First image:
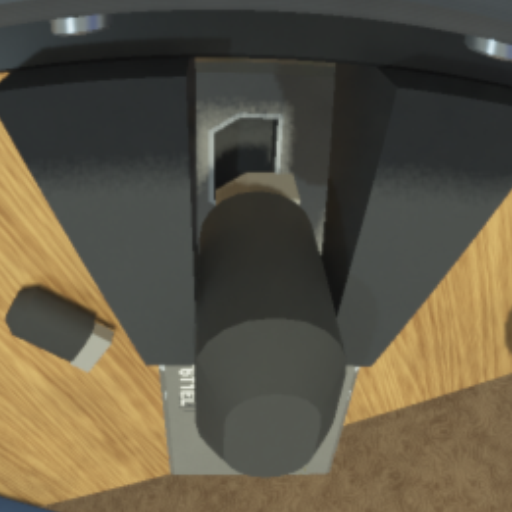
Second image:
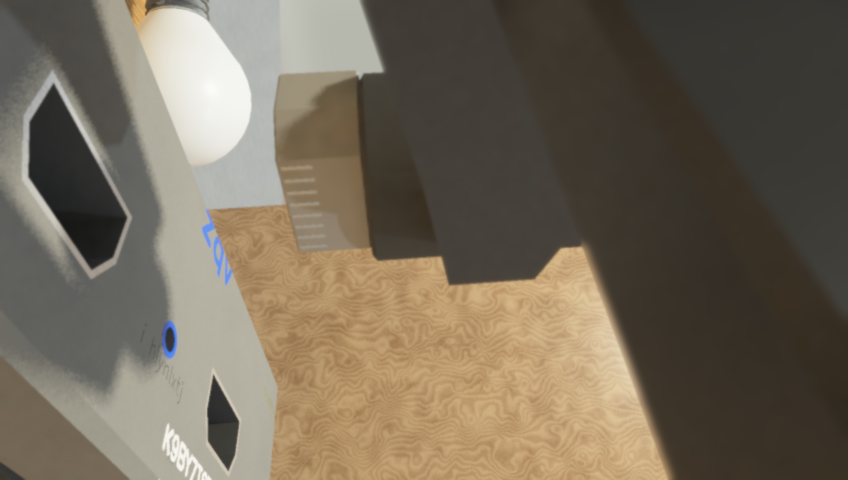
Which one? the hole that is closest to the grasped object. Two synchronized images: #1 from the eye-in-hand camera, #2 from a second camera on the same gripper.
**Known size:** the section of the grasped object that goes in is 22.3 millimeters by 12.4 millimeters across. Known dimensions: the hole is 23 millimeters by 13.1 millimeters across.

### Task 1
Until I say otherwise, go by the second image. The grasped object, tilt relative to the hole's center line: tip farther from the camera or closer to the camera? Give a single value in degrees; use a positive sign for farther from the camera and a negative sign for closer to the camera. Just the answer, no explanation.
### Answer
0
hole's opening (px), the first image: (244, 167)
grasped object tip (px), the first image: (251, 229)
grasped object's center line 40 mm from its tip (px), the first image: (268, 405)
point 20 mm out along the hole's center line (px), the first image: (249, 211)
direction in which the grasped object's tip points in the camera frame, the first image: [0.00, -0.74, 0.68]
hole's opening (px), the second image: (79, 190)
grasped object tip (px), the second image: (290, 177)
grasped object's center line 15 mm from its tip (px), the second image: (406, 170)
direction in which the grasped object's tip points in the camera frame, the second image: [-1.00, 0.07, -0.06]
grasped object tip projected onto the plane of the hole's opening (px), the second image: (79, 190)
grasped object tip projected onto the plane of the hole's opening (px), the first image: (244, 167)
